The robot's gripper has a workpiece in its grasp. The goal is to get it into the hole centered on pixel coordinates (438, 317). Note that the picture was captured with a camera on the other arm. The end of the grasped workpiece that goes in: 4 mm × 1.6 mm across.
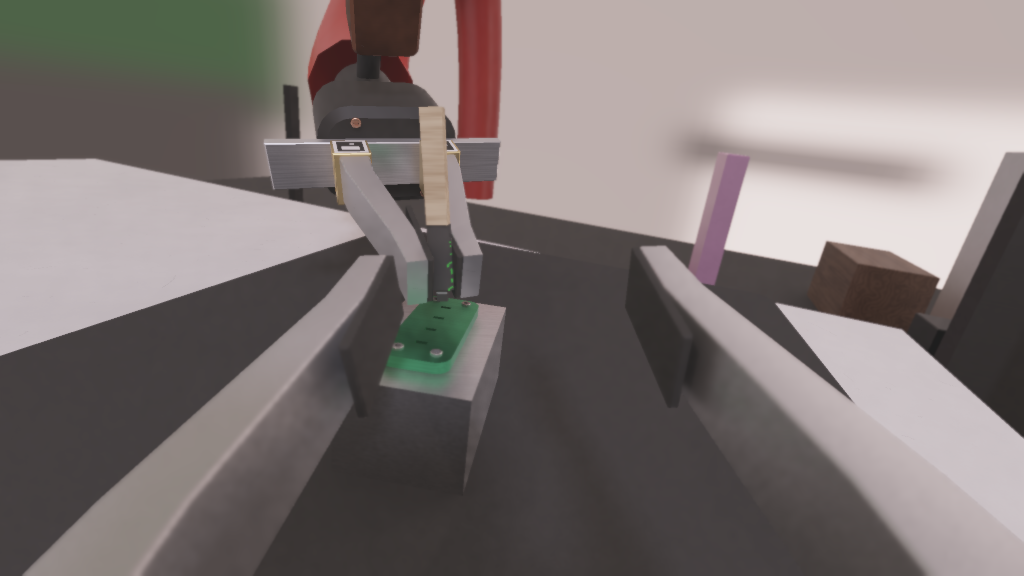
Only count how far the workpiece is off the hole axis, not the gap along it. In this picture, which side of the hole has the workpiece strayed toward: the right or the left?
It has strayed toward the right.
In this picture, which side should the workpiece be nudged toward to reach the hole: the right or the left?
It should be nudged toward the left.
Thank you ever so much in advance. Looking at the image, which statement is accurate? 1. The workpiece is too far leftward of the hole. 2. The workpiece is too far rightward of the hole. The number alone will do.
2
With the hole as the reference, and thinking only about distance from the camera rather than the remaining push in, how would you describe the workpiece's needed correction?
Further from the camera
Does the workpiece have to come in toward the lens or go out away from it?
out
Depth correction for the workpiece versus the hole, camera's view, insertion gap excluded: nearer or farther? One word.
farther
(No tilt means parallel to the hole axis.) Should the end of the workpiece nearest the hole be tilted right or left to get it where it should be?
left
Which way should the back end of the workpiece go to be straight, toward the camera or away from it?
Toward the camera, by 2°.
